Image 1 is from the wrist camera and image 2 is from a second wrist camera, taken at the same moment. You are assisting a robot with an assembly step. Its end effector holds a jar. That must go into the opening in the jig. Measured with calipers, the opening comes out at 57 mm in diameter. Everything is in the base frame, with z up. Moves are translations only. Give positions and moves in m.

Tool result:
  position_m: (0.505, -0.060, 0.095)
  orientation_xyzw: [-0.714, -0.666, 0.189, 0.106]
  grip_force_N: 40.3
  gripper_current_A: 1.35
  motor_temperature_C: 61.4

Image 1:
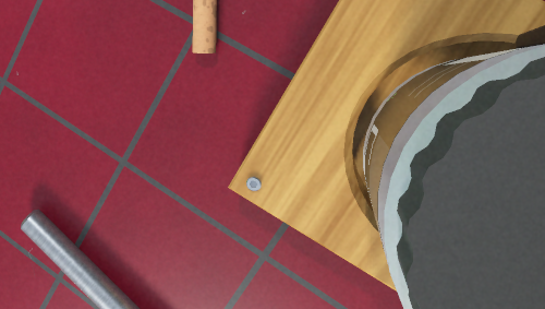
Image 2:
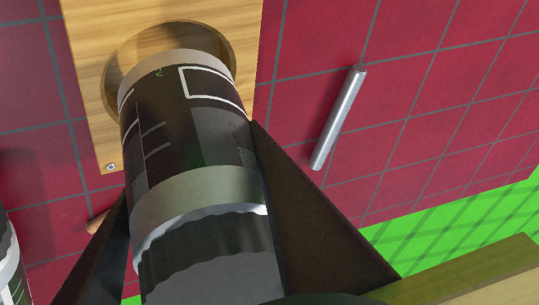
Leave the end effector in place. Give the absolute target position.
(0.505, -0.060, 0.095)
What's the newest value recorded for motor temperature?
61.4 C
